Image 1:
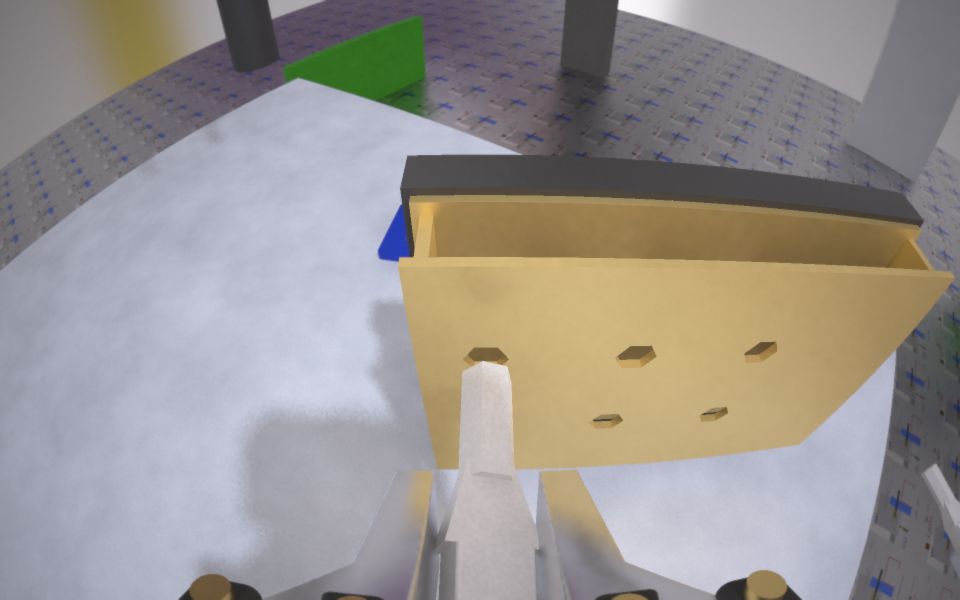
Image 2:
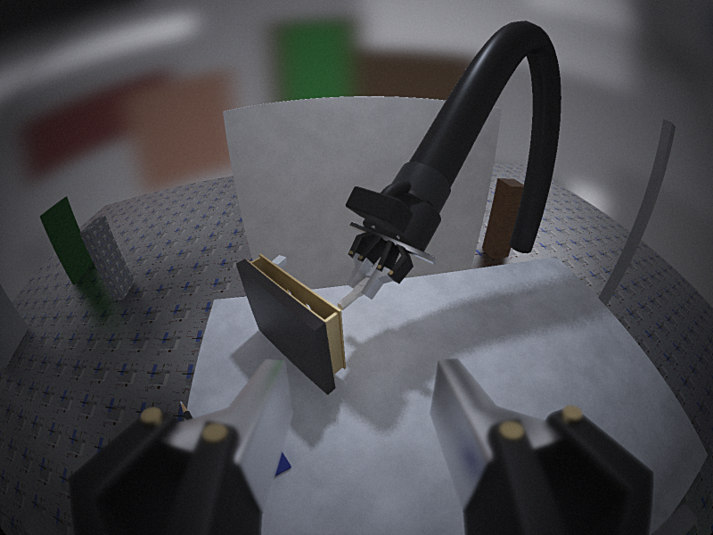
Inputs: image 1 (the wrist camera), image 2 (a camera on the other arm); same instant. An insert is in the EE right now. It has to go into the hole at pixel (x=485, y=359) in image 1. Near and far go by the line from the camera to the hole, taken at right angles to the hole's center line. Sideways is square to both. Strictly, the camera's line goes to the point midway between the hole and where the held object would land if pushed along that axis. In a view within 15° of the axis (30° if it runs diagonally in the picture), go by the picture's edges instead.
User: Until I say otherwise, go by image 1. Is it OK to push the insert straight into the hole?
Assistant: Not yet. Tilt the insert's rear end 4 deg away from the camera, pivoting on its leading end. Turn it 19 deg counterclockwise, as seen from its rear end. Shift the insert 14 mm away from the camera. Then slide it straight in.
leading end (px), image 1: (487, 375)
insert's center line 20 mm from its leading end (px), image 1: (487, 470)
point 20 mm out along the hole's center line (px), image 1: (486, 438)
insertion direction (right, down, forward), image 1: [0.00, -0.75, 0.66]
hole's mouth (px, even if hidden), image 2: (331, 322)
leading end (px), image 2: (339, 306)
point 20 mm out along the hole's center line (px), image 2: (345, 312)
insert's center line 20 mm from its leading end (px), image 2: (353, 296)
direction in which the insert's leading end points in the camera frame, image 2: [-0.68, 0.50, -0.54]
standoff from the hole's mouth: 13 mm
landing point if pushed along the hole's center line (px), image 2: (330, 313)
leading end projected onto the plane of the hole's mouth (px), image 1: (486, 321)

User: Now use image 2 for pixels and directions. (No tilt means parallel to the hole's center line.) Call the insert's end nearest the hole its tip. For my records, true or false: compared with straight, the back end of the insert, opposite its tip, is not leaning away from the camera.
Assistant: True
